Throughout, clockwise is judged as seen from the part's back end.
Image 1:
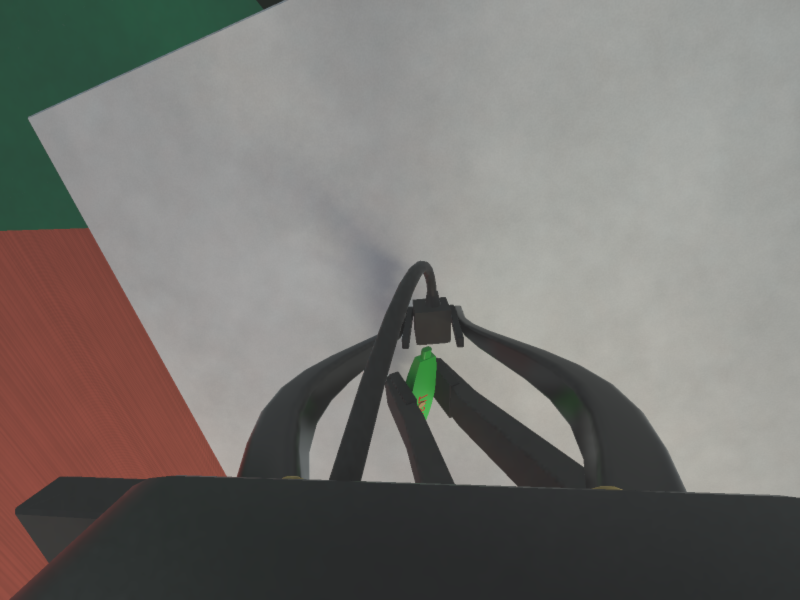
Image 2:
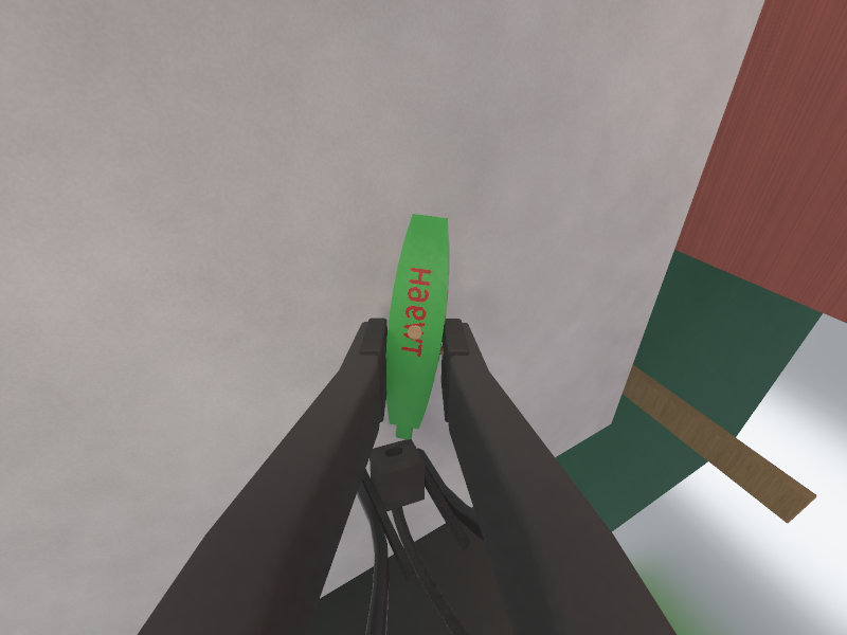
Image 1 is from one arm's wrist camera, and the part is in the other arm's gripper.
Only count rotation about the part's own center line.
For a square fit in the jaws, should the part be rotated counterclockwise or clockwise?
counterclockwise
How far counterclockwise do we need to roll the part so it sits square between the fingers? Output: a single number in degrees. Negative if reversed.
+7.9
